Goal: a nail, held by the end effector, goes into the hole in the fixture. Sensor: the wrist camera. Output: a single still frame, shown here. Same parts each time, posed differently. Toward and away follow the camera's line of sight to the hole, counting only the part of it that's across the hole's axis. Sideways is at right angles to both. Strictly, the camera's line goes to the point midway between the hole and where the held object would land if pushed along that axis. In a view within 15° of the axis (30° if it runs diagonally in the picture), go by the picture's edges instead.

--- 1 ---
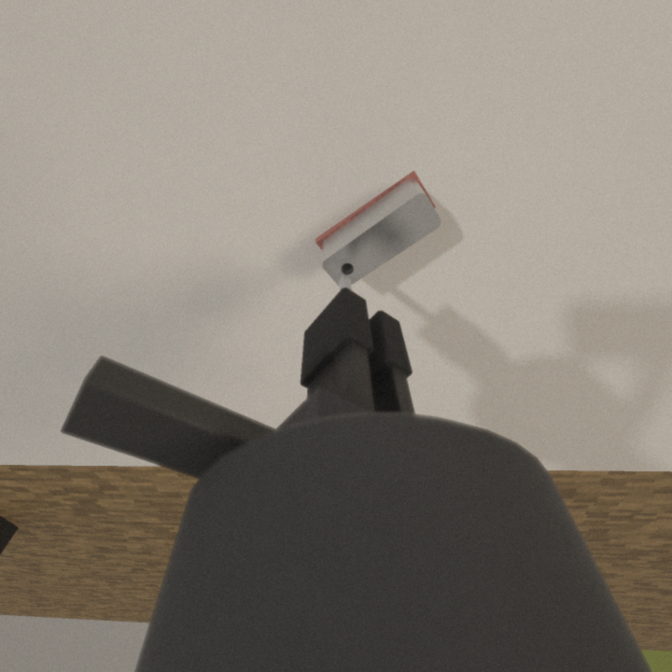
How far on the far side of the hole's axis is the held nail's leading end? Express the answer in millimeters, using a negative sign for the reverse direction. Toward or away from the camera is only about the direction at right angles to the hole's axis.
+1.9
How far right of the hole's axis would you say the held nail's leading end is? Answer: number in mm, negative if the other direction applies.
-1.9
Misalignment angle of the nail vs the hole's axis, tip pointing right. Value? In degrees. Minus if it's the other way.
-2
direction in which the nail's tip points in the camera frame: [-0.05, -0.58, 0.81]
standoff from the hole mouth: 1.2 mm

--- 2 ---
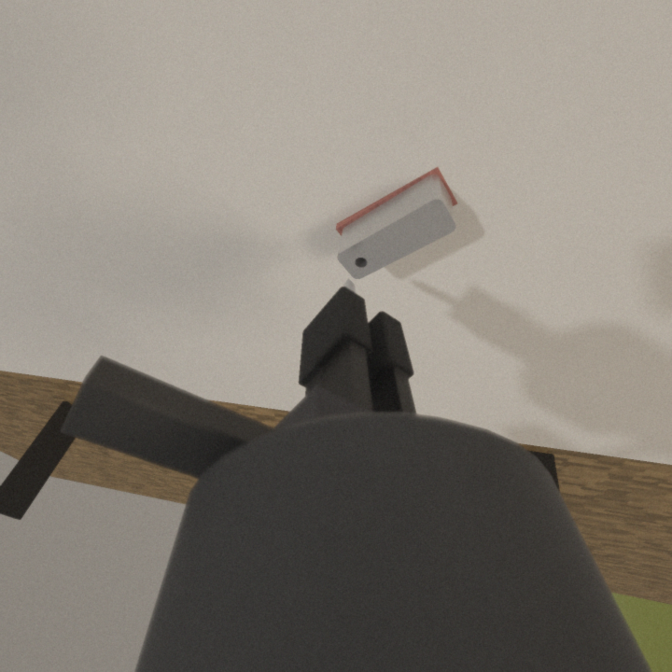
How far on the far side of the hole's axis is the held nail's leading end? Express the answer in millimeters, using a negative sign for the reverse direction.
+2.6
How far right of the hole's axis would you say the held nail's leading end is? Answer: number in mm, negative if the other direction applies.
-4.8
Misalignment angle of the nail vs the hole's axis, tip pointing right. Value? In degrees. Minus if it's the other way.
-6
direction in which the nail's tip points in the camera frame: [-0.01, -0.54, 0.84]
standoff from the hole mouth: 10.5 mm

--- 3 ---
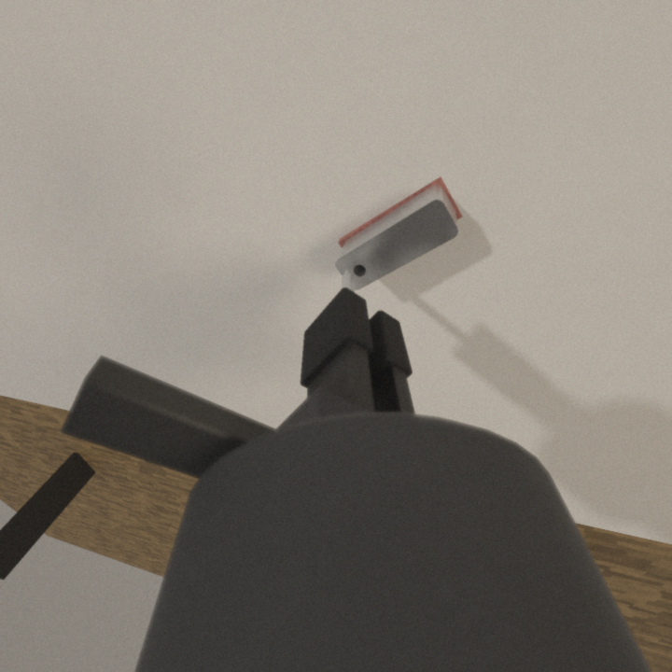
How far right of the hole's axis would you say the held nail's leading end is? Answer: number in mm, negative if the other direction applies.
-5.5
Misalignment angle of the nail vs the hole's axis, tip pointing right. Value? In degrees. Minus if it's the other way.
-13
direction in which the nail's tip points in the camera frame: [-0.02, -0.62, 0.79]
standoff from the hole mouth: 1.3 mm

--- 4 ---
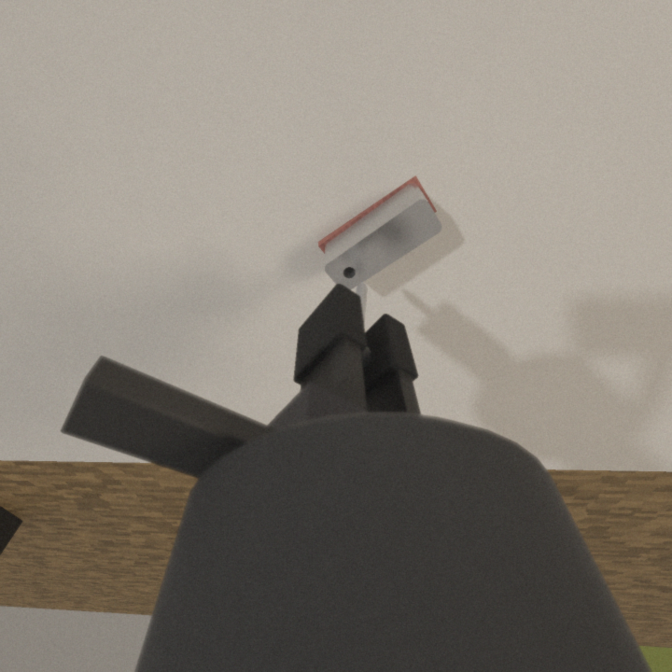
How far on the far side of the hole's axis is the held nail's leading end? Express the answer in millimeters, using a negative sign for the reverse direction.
+4.1
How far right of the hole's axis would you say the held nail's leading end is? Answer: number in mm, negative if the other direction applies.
+5.6
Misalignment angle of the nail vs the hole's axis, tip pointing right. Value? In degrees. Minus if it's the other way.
+7
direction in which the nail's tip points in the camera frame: [0.11, -0.53, 0.84]
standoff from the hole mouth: 3.0 mm

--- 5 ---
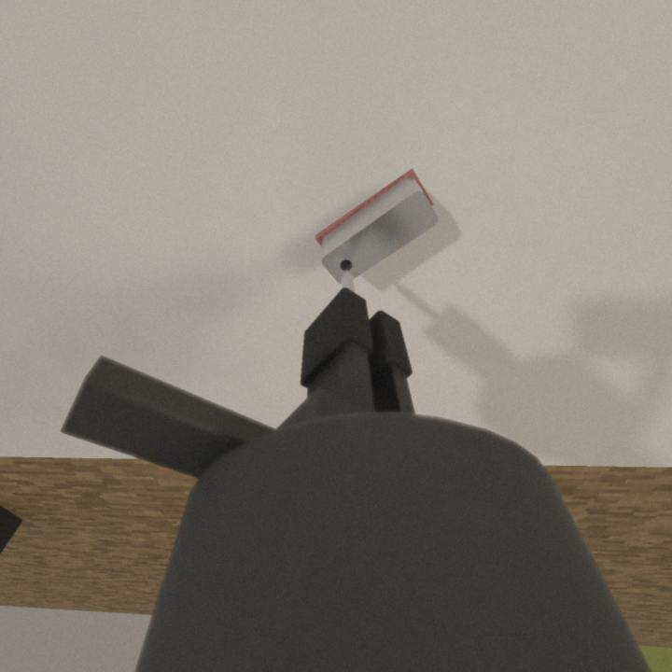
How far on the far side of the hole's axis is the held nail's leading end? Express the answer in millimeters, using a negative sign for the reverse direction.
0.0
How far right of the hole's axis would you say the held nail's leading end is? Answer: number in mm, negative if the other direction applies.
0.0
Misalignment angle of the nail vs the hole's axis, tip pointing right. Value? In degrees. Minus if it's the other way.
0
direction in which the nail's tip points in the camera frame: [-0.02, -0.62, 0.79]
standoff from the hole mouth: 5.1 mm

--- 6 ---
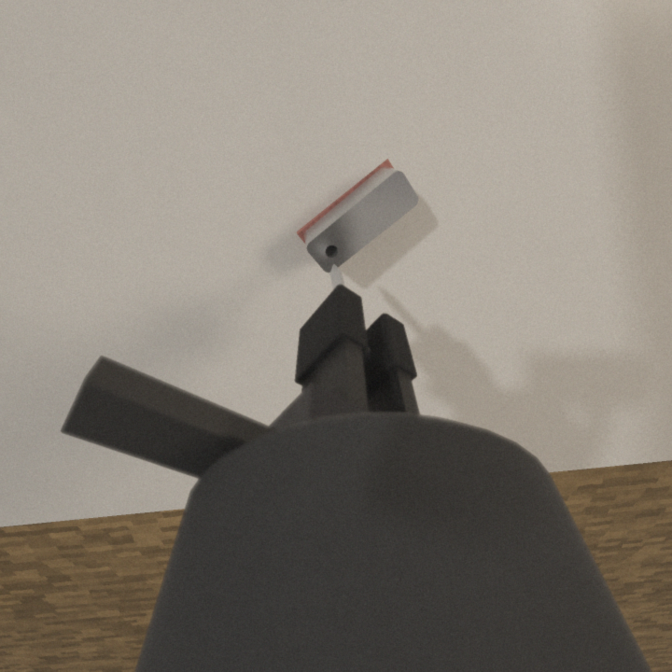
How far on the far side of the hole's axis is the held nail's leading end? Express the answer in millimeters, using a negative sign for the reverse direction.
+3.6
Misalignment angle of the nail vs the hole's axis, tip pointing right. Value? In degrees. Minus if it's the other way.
+5
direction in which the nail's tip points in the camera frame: [-0.11, -0.65, 0.76]
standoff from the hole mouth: 7.8 mm
